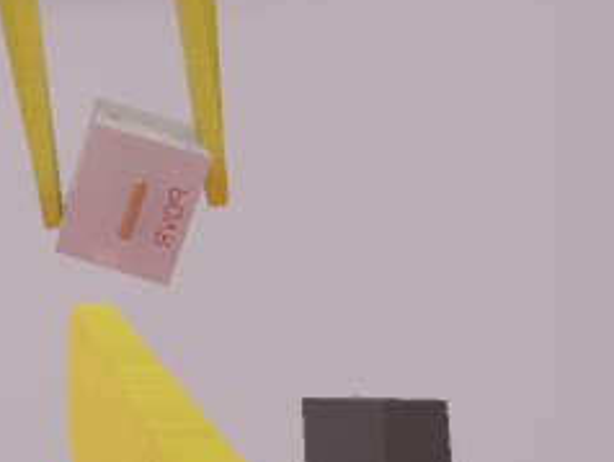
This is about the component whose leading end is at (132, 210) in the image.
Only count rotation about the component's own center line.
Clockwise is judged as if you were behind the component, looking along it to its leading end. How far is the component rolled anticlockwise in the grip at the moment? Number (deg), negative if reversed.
25
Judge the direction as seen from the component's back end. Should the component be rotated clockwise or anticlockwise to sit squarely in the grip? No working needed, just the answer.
Clockwise
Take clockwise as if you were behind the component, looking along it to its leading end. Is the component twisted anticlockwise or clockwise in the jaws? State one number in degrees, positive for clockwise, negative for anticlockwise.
-25
